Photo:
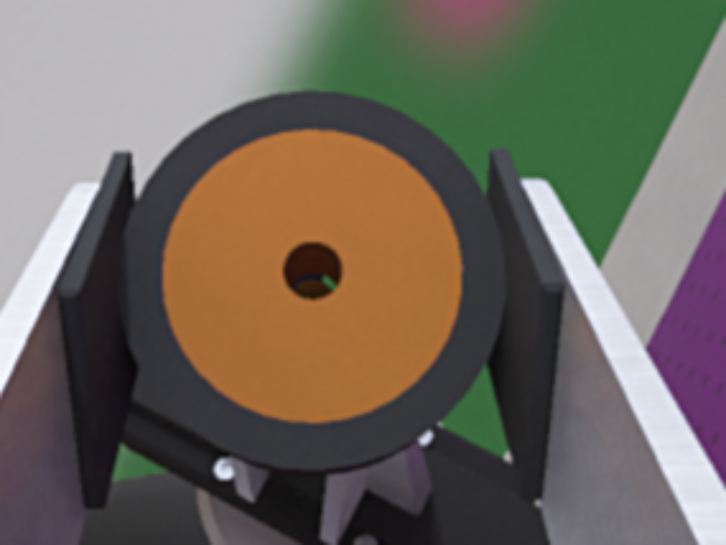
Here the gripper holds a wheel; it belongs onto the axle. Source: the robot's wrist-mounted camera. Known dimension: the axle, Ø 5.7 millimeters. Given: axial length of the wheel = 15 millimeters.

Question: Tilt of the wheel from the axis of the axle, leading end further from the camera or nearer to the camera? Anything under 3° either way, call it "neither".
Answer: Further
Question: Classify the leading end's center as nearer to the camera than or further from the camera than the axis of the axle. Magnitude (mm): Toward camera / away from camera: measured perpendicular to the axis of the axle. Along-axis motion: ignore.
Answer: 0 mm
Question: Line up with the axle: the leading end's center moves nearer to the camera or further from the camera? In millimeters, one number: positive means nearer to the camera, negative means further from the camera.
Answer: 0
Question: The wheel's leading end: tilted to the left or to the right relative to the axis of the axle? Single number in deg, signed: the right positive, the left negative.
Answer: 0
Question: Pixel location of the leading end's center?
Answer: (313, 299)
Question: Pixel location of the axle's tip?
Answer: (313, 303)
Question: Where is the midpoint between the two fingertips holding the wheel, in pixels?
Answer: (312, 243)
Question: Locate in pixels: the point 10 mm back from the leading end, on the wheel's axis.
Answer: (313, 280)
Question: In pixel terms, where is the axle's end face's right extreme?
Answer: (337, 303)
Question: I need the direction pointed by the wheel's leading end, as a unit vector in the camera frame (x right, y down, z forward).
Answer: [-0.03, 0.29, 0.96]
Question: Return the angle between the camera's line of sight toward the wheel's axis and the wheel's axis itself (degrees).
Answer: 11
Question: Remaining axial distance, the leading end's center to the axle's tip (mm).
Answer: 2 mm
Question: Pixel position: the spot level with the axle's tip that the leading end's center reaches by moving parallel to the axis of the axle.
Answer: (313, 304)
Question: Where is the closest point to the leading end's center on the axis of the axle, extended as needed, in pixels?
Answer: (313, 299)
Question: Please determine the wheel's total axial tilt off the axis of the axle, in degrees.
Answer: 5
